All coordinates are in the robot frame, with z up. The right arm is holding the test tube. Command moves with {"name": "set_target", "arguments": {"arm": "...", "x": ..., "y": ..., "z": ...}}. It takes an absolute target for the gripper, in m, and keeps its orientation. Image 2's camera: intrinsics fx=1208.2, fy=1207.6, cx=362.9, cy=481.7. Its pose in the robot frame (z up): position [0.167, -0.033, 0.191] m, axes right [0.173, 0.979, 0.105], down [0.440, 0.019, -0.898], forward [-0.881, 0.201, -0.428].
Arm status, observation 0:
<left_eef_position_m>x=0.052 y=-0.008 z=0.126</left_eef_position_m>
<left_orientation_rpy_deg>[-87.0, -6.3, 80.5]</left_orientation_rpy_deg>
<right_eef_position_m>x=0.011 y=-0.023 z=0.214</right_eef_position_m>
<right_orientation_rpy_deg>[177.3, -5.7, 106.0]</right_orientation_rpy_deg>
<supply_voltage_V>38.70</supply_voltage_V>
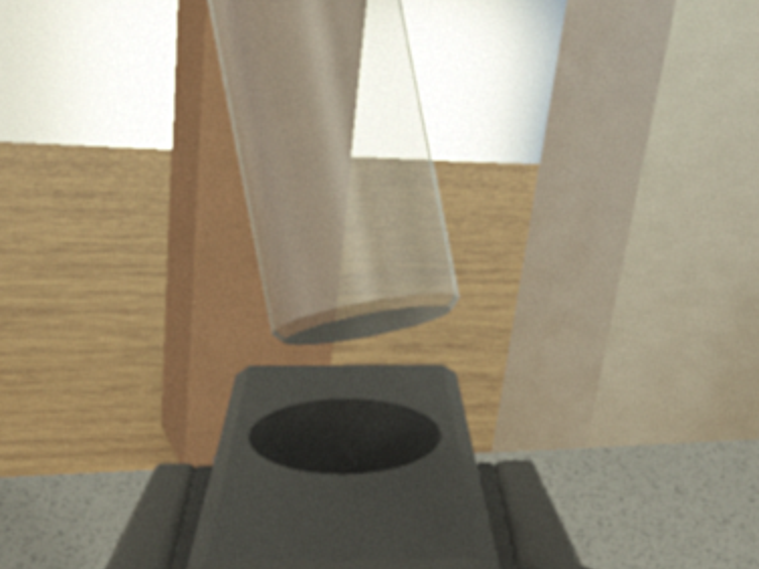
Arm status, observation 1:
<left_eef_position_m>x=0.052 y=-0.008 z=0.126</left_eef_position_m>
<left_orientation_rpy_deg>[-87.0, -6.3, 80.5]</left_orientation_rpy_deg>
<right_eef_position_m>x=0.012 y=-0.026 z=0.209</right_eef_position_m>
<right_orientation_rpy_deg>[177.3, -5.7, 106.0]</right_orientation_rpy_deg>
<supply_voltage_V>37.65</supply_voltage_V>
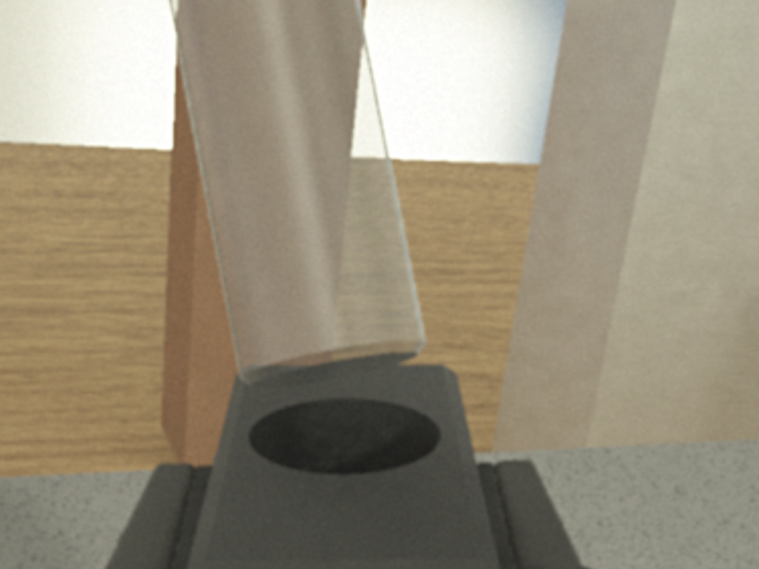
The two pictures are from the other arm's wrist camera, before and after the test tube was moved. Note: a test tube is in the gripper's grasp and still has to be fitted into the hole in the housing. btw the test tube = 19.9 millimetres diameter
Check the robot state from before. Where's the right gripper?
x=0.012 y=-0.026 z=0.209
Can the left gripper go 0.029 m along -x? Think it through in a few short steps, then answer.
Now at x=0.052 y=-0.008 z=0.126
Move by x=-0.029 y=0.000 z=0.000
x: 0.052 - 0.029 = 0.023
y: -0.008 + 0.000 = -0.008
z: 0.126 + 0.000 = 0.126
So: {"name": "set_target", "arguments": {"arm": "left", "x": 0.023, "y": -0.008, "z": 0.126}}
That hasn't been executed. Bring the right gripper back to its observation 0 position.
{"name": "set_target", "arguments": {"arm": "right", "x": 0.011, "y": -0.023, "z": 0.214}}
